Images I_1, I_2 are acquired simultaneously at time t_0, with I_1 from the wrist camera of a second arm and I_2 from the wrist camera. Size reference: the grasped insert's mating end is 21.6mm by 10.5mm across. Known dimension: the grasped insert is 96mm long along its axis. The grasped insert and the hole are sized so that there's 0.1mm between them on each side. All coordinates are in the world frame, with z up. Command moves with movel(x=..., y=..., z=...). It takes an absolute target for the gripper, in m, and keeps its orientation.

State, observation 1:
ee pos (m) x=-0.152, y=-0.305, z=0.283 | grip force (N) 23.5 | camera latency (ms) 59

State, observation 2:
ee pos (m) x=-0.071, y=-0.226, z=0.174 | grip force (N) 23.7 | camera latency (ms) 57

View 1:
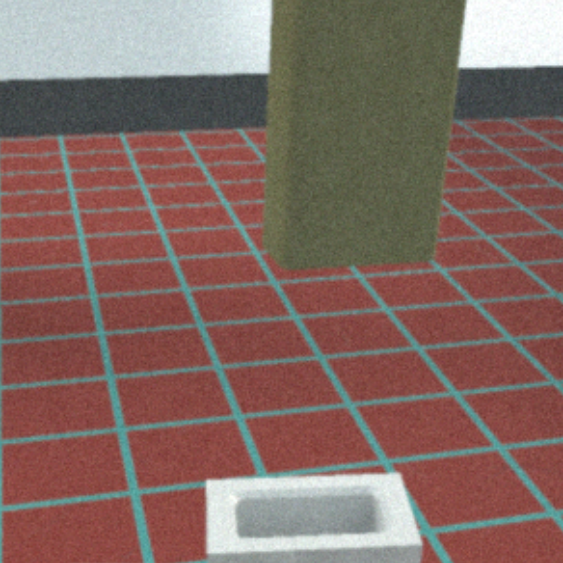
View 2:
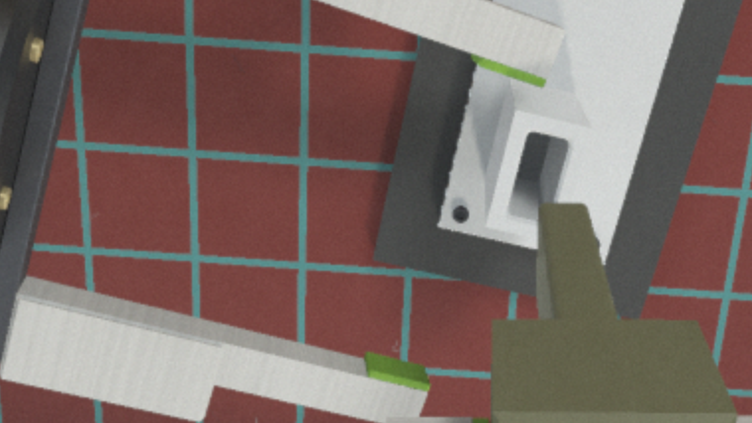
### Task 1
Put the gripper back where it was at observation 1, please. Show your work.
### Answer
Now at x=-0.071, y=-0.226, z=0.174
Move by x=-0.081, y=-0.079, z=0.109
x: -0.071 - 0.081 = -0.152
y: -0.226 - 0.079 = -0.305
z: 0.174 + 0.109 = 0.283
So: movel(x=-0.152, y=-0.305, z=0.283)
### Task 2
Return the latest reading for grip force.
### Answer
23.7 N
